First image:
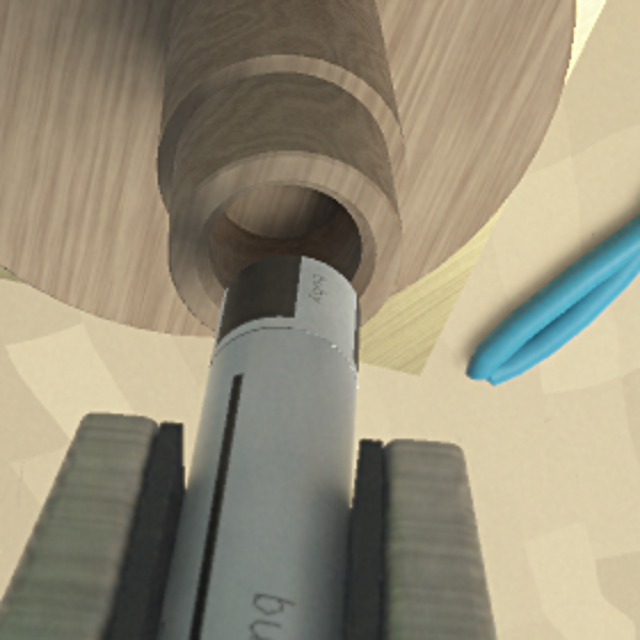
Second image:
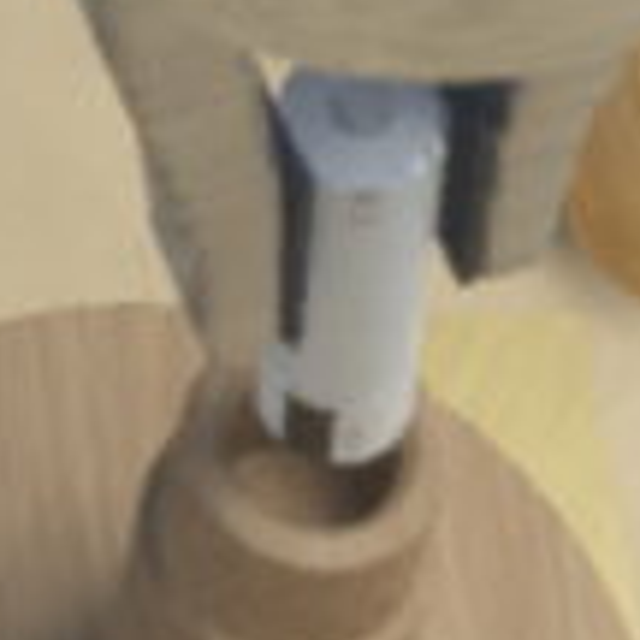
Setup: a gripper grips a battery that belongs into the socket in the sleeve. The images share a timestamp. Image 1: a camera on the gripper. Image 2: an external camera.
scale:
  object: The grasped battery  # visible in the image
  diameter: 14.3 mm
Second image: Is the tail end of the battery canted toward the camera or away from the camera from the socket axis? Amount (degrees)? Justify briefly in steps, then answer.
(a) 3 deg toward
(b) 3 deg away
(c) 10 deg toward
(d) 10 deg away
If it were straight, the battery would be seen about 30° from end-on
It's seen about 27° from end-on
Its tail end leans 30 - 27 = 3° toward the camera, so its tip points away from the camera
Answer: a

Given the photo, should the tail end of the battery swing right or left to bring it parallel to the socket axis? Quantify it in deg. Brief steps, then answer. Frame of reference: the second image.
Tip at [333, 392]
50 mm back along its center line: [362, 112]
If it were straight, that would be at [419, 98]
The difference has a component of 51.4 px left
At about 12.15 px/mm, that's 51.4 / 12.15 = 4.2 mm
Its tail end leans asin(4.2 / 50) = 5° that way, so its tip points right
Answer: right, 5 deg
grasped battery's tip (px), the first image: [291, 312]
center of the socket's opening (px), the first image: [286, 259]
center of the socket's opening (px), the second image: [315, 441]
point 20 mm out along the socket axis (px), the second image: [347, 334]
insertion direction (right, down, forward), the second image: [-0.06, 0.68, 0.73]
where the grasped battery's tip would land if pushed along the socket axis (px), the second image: [319, 442]
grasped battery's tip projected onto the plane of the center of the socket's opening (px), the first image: [288, 260]
